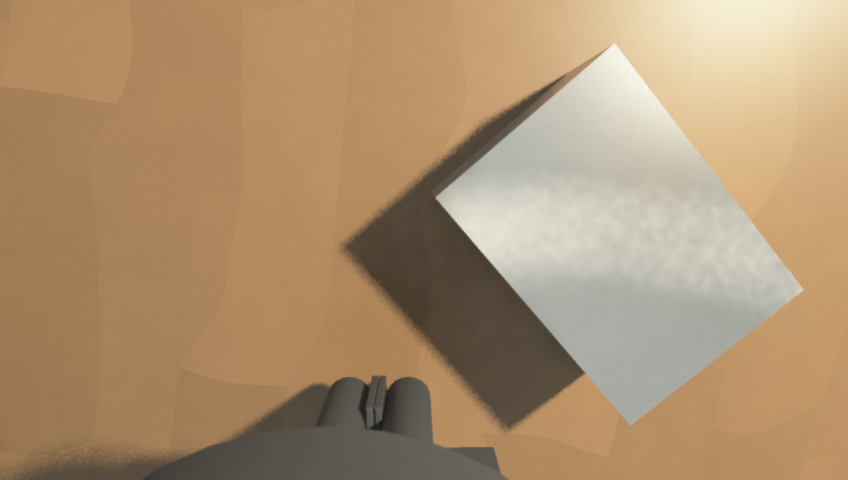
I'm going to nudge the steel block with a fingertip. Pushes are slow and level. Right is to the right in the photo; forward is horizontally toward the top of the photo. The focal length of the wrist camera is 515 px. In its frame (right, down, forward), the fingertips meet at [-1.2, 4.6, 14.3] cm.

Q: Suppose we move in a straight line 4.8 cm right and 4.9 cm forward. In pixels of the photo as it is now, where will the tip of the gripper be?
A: [558, 230]

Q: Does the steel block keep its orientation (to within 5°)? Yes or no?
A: No
